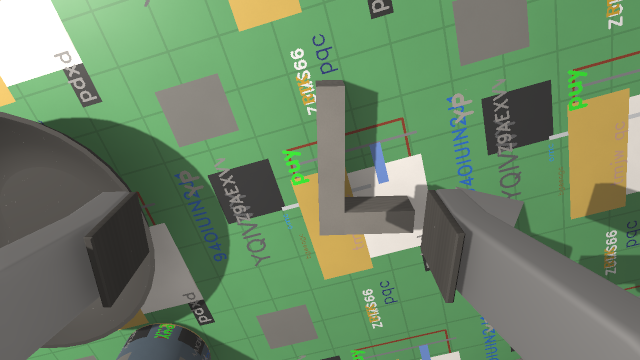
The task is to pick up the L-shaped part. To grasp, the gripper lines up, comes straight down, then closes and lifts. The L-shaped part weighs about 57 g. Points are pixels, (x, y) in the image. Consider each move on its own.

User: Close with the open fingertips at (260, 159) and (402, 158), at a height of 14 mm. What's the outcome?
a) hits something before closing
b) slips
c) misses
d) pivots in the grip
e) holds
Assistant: e

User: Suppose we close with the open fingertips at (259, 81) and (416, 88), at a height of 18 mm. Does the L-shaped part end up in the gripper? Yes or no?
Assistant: Yes

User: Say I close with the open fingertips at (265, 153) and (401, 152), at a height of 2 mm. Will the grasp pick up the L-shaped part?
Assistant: Yes.

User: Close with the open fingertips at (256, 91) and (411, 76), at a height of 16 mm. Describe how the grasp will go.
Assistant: It's held firmly, and lifts cleanly.

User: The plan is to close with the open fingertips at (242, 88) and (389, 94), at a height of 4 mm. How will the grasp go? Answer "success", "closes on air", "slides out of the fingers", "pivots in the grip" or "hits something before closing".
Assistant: success

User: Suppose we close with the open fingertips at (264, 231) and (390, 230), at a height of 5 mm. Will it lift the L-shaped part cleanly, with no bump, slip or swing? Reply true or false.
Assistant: false
